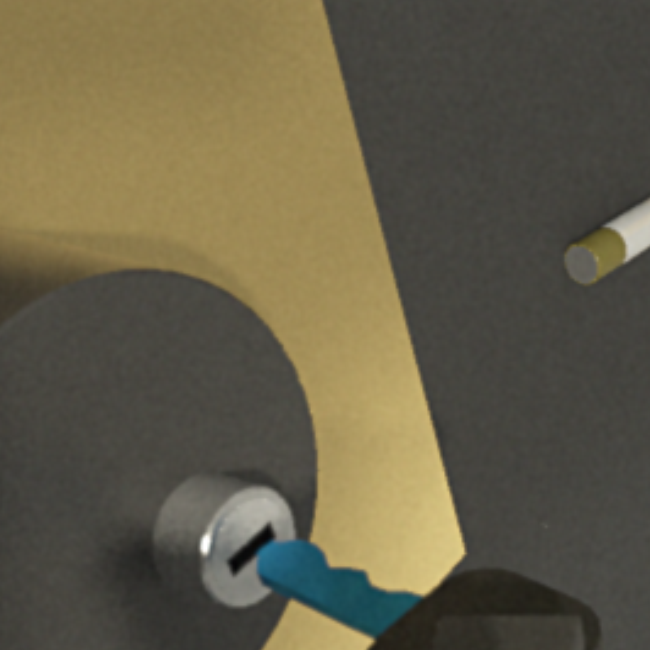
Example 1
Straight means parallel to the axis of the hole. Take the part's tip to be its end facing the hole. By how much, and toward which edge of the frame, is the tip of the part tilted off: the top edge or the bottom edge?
6° toward the top edge
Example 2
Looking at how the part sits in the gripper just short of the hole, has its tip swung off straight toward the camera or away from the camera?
Its tip has swung 6° away from the camera.
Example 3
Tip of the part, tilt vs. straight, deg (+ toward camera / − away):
-6°
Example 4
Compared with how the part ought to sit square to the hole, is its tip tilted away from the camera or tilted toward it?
Away from the camera
